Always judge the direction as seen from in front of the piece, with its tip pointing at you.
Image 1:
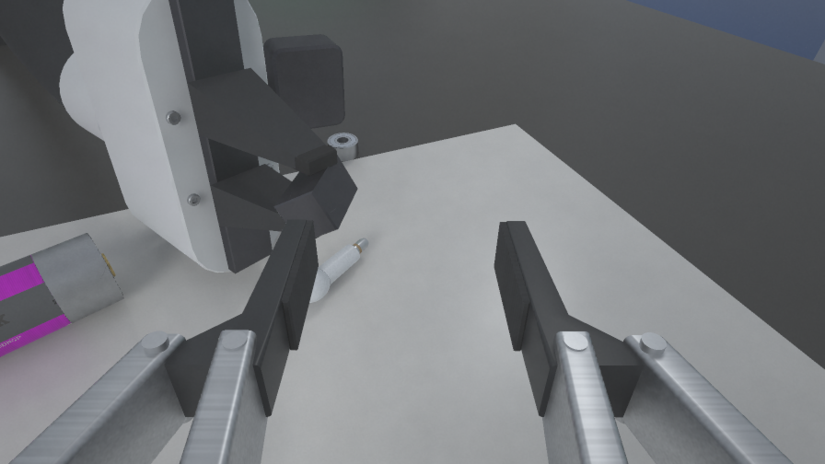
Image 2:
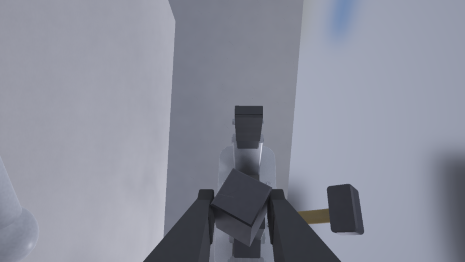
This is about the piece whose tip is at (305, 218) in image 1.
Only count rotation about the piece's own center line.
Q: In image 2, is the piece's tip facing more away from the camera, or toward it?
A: Away

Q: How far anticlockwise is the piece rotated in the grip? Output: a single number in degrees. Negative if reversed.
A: 29

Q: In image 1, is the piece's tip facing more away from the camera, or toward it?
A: Toward
